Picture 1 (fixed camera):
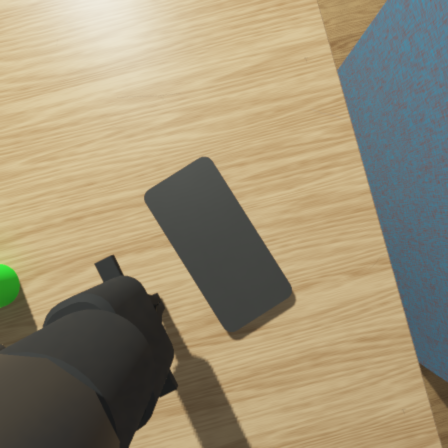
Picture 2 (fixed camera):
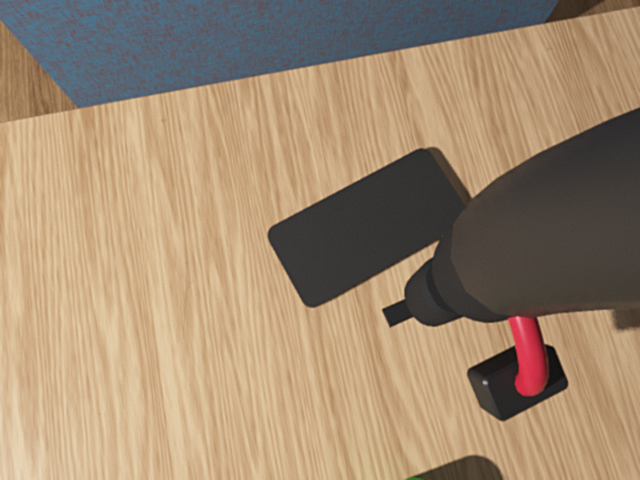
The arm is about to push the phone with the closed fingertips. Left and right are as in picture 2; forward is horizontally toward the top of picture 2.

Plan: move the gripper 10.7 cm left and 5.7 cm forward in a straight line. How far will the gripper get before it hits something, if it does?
About 4.2 cm
